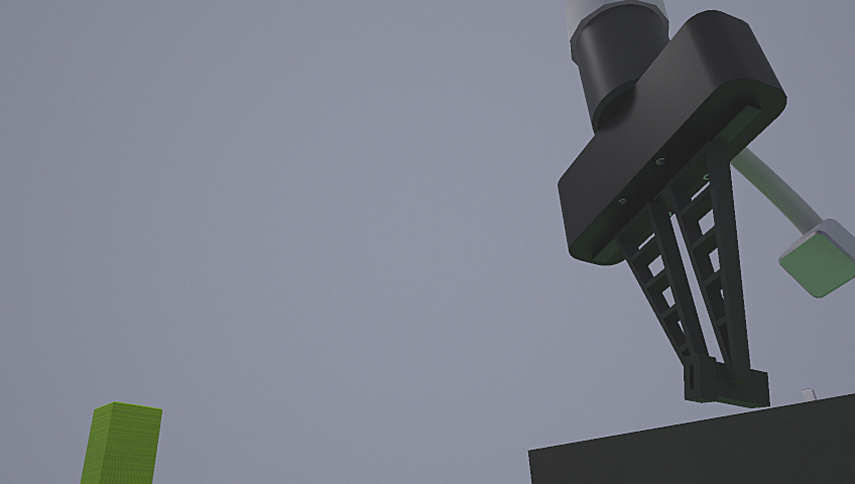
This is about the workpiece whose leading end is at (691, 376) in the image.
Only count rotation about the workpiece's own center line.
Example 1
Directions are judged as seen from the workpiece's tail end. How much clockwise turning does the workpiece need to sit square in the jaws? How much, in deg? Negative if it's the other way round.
18
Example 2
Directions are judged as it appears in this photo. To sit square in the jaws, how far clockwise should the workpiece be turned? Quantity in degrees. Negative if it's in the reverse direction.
-18
